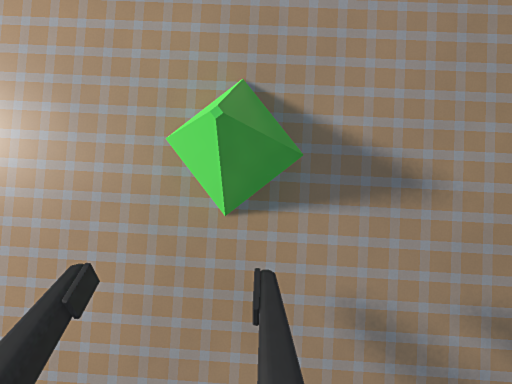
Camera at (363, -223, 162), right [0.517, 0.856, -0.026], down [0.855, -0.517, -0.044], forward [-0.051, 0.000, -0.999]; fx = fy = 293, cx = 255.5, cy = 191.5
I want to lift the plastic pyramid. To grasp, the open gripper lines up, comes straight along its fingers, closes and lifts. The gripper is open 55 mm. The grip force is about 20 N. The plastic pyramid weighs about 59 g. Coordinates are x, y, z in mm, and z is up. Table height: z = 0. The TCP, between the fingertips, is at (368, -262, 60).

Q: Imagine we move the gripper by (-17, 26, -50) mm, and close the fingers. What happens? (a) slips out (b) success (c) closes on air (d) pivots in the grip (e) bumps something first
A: a

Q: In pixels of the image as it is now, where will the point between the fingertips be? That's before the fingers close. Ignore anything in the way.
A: (230, 196)

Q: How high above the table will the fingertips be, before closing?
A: 10 mm

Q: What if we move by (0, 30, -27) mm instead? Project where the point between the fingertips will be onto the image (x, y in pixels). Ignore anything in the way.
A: (253, 223)

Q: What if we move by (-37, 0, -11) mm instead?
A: (136, 185)

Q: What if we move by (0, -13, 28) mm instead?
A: (97, 326)

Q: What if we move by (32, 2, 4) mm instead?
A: (225, 357)

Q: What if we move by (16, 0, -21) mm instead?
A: (209, 295)

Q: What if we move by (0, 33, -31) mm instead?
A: (257, 220)

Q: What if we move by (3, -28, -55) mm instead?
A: (164, 281)

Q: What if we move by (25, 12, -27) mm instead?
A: (246, 295)
